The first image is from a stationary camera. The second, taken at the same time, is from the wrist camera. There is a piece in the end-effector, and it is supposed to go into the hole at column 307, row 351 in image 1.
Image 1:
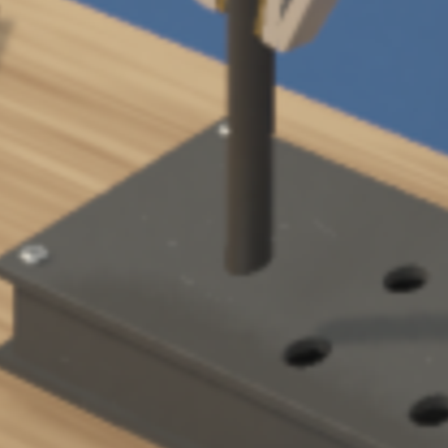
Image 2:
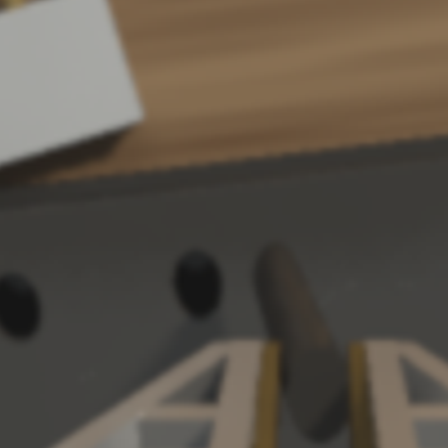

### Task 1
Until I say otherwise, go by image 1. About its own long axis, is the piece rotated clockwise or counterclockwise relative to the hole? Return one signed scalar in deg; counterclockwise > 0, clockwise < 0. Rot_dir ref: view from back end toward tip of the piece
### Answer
-6
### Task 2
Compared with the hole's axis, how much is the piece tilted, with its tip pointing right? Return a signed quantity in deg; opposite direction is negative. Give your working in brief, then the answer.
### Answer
Tip at [248, 261]
30 mm back along its center line: [250, 109]
If it were straight, that would be at [255, 106]
The difference has a component of 5.0 px left
At about 6.18 px/mm, that's 5.0 / 6.18 = 0.8 mm
Its back end leans asin(0.8 / 30) = 2° that way, so its tip points right
=> 2
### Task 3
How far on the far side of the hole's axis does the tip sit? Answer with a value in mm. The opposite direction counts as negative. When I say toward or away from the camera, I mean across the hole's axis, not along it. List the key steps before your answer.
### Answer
Image 1: tip at [248, 261], hole at [307, 351]
Image 2: tip at [276, 278], hole at [198, 286]
Let g be the gap along the axis, d the offset away from image 1's camera, and s the offset to the right in image 1
s ≈ -10.6 mm
In image 1 it looks 14.4 mm out along the axis: 0.82 g + 0.57 d + 0.01 s = 14.4
In image 2 it looks 0.0 mm out along the axis: 0.24 g + 0.78 d + 0.58 s = 0.0
Solving: g = 15.5 mm, d = 3.1 mm
=> 3.1
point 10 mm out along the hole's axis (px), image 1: [310, 302]
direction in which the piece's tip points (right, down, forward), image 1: [-0.04, 0.85, 0.52]
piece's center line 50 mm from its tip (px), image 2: [312, 374]
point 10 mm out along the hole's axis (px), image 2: [200, 304]
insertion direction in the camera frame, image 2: [-0.10, -0.31, 0.94]
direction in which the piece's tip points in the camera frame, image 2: [-0.09, -0.27, 0.96]
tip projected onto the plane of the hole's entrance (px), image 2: [268, 252]
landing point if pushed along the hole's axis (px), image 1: [245, 337]
